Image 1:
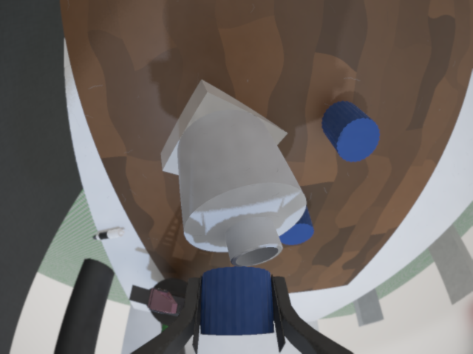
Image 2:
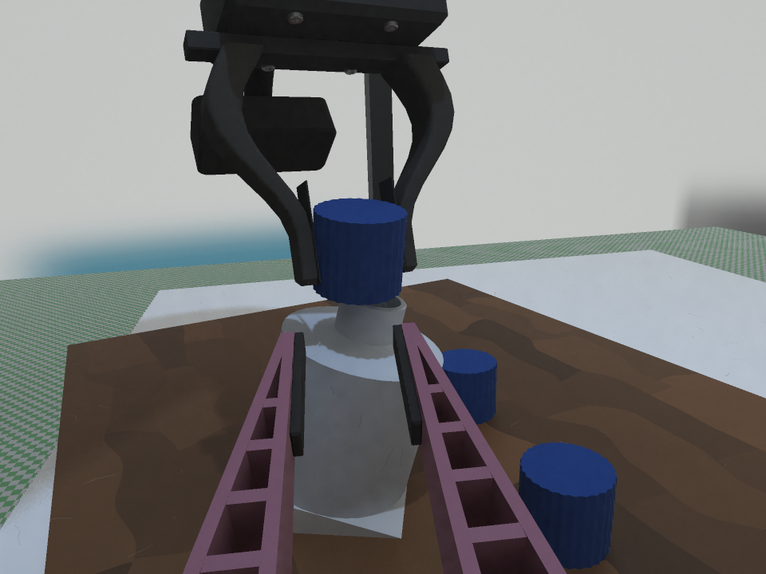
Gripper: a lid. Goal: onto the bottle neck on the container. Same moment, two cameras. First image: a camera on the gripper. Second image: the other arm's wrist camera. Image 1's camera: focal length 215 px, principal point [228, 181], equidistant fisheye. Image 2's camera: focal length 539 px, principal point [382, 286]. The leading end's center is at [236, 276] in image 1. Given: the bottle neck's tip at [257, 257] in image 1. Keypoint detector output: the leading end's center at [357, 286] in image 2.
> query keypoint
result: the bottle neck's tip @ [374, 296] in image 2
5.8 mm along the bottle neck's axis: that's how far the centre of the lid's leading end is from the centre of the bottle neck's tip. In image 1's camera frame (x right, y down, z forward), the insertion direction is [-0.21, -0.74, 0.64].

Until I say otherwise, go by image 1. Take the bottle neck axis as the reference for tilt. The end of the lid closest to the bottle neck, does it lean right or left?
It leans right.
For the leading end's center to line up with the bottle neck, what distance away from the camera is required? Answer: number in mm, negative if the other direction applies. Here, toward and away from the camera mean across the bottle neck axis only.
-3
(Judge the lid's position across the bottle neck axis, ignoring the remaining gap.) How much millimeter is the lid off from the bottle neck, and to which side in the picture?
12 mm to the left
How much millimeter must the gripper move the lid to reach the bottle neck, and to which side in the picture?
12 mm to the right
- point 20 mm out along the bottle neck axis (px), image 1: [269, 296]
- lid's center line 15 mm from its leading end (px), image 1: [236, 306]
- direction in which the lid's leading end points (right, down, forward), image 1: [0.00, -0.76, 0.65]
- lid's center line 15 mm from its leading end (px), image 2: [358, 247]
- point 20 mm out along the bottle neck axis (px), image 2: [387, 248]
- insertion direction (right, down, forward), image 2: [-0.24, 0.93, 0.29]
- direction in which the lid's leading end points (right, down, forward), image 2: [-0.06, 0.91, 0.40]
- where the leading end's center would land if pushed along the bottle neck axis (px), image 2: [353, 300]
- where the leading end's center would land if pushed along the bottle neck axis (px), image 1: [233, 265]
